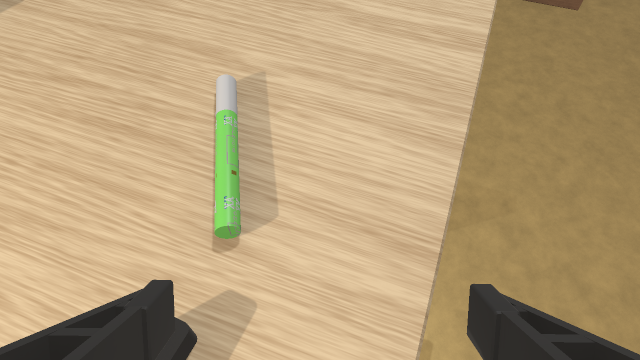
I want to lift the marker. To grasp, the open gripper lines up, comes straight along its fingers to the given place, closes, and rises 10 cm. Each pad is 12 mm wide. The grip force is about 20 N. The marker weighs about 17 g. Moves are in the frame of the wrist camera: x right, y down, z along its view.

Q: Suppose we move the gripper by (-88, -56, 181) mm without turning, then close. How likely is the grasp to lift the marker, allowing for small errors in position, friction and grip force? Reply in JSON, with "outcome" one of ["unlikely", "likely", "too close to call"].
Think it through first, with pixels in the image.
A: Open fingertips: (139, 149) and (252, 150)
Their height above the table: 9 mm
Way in: clear.
The fingers overlap it by 17 mm from their tips.
Width at the pads: 16 mm
Once gripped, the pads press on it about 10° from head-on.
Weight: about 17 g
Center of mass: (226, 146)
The pads can hold that.
Answer: {"outcome": "likely"}

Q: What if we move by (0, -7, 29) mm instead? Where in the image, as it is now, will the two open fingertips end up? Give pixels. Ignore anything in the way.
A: (204, 260) and (437, 263)
